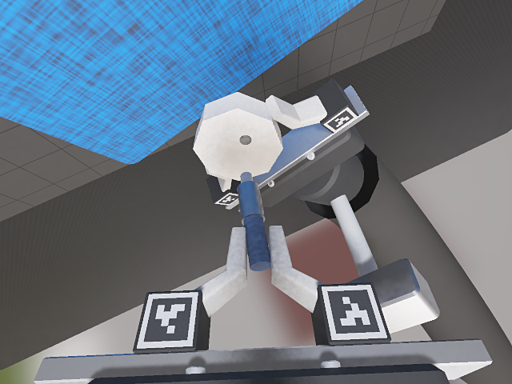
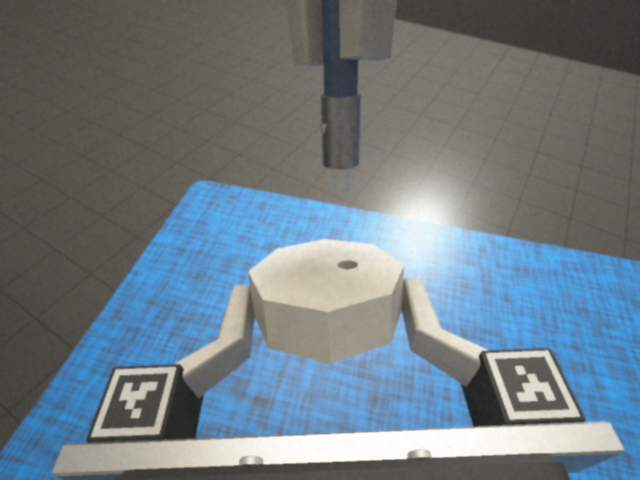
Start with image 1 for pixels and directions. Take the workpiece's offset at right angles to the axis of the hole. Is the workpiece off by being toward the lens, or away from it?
Away from the lens, 2.3 mm.
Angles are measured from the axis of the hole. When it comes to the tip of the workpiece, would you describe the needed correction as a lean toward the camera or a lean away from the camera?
Away
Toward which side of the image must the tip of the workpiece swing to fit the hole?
Right
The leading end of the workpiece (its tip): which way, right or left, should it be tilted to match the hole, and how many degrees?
Right, 6.5°
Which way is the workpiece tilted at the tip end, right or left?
Left
